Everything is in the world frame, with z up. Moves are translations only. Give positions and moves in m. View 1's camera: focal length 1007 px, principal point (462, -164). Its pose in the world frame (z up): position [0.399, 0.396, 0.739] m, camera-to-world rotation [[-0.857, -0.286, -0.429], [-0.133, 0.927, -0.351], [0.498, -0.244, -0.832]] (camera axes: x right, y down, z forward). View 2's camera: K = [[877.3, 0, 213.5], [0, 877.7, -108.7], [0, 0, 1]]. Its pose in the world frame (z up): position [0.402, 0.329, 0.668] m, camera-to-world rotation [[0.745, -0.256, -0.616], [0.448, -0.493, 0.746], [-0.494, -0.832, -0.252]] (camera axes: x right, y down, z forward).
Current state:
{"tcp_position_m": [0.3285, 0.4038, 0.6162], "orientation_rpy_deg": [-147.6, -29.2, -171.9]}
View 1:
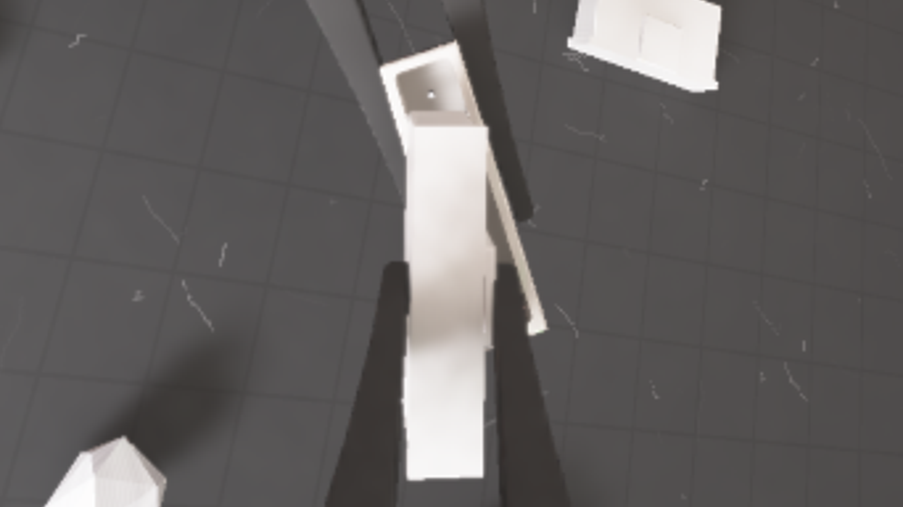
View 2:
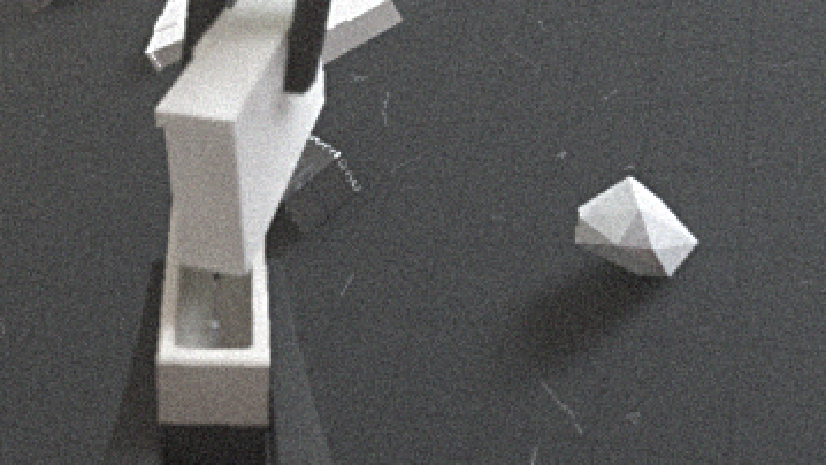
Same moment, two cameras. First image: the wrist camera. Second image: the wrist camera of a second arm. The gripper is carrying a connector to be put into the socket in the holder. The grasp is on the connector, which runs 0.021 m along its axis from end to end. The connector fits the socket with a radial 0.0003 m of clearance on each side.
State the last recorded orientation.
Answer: [-147.6, -29.2, -171.9]
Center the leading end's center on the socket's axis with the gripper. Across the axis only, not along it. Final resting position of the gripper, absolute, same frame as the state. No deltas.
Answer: [0.3266, 0.3965, 0.6188]
